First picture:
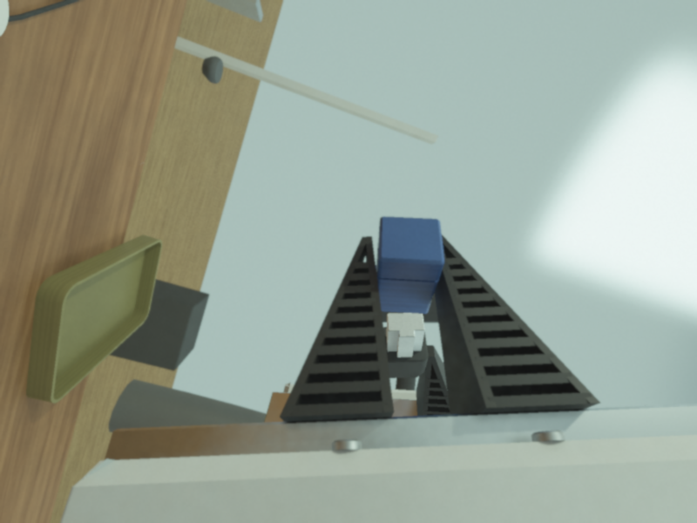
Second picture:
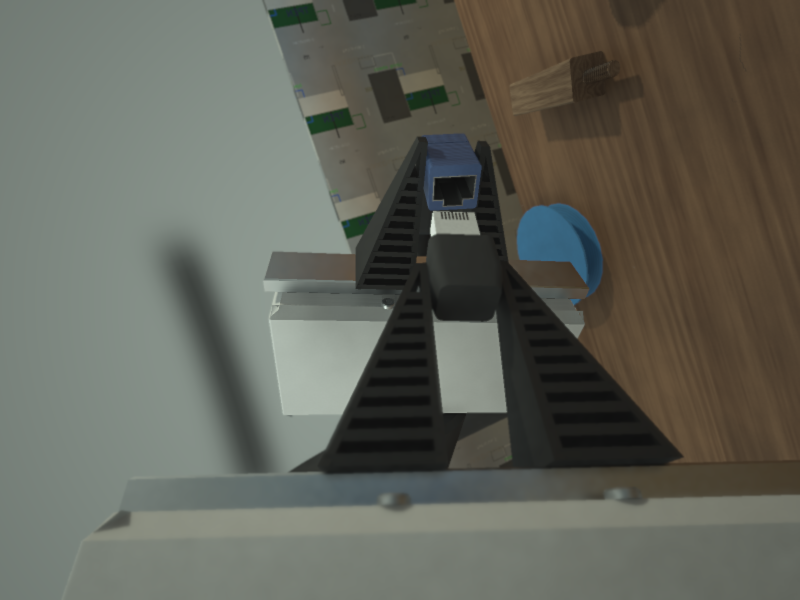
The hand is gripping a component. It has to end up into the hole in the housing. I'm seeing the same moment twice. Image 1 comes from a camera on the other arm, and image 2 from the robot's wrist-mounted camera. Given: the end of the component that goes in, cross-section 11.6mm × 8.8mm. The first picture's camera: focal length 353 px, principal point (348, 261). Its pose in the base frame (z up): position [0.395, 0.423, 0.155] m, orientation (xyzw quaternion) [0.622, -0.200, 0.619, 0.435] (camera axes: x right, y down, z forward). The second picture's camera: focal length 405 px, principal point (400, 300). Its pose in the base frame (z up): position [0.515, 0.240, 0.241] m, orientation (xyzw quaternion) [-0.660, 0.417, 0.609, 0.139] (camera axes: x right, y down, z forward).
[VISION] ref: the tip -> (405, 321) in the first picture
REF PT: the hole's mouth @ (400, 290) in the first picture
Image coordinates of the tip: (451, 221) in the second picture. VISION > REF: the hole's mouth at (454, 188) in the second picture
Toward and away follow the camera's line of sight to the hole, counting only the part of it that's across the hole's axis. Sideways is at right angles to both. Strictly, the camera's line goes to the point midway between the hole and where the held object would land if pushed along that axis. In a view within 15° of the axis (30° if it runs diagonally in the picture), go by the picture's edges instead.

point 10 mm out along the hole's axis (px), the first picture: (397, 307)
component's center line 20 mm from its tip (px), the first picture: (402, 349)
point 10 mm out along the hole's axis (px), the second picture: (460, 205)
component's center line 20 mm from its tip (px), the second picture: (460, 267)
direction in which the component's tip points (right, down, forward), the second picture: [-0.02, -0.71, 0.70]
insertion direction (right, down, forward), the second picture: [-0.08, -0.68, 0.73]
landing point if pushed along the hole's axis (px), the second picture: (444, 196)
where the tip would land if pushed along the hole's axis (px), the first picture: (411, 299)
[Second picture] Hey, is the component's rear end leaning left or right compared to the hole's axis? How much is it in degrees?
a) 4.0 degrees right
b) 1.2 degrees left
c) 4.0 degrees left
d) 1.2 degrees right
c
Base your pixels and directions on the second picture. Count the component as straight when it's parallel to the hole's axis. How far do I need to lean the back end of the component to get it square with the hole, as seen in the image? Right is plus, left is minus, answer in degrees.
4.0°
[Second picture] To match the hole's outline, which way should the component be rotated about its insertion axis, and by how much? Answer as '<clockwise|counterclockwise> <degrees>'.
counterclockwise 4.0
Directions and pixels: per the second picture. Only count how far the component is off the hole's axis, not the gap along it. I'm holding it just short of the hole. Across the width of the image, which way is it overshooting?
To the left.
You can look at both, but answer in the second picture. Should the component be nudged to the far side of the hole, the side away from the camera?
No
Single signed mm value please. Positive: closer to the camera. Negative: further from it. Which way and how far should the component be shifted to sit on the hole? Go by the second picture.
1.5
